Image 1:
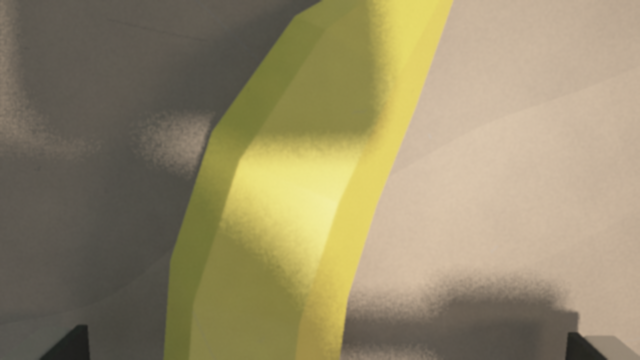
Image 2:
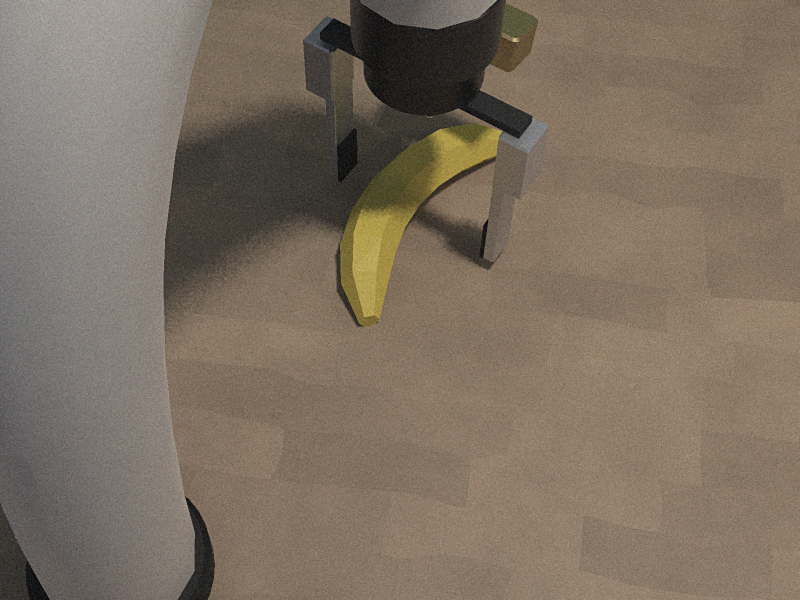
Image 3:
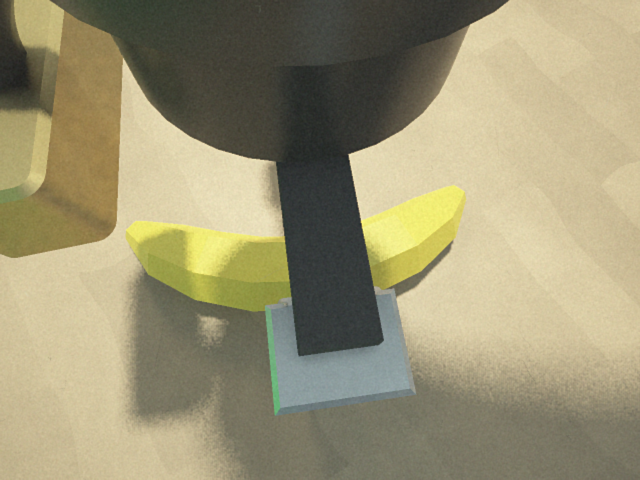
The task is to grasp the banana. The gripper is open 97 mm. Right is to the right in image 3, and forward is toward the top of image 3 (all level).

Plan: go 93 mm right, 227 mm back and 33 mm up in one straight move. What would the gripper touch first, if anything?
The banana
